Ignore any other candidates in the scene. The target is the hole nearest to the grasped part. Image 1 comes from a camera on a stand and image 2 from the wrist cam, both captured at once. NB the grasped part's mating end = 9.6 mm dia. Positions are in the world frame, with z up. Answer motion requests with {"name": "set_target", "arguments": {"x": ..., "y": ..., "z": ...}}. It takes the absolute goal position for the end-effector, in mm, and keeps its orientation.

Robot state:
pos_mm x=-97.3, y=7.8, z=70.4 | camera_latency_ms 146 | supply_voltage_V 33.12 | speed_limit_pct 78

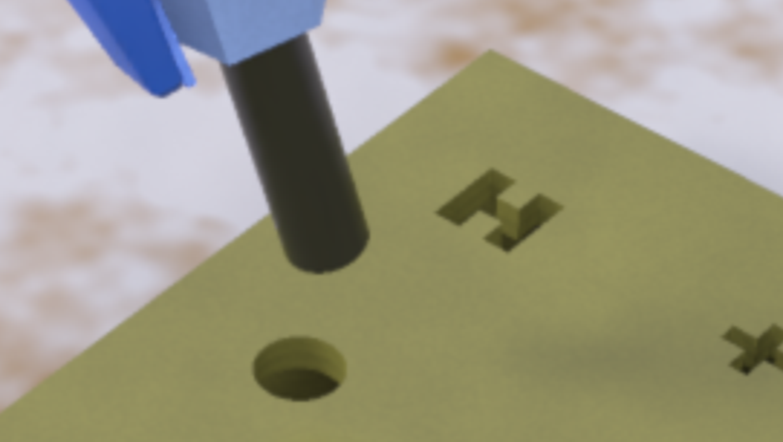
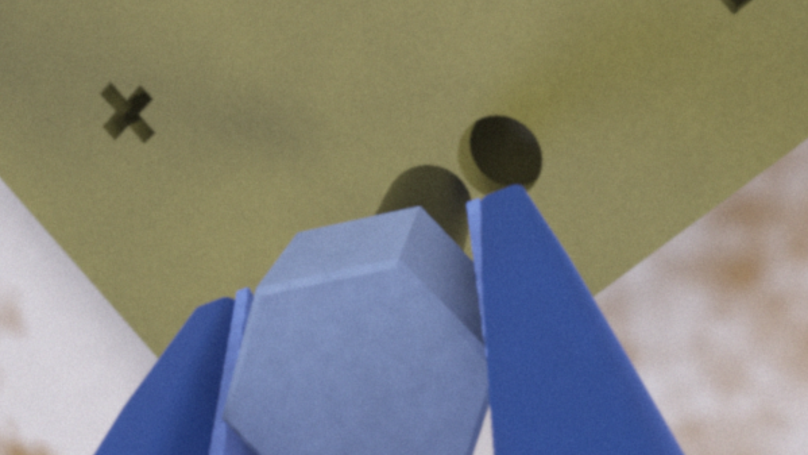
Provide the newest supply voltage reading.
33.12 V
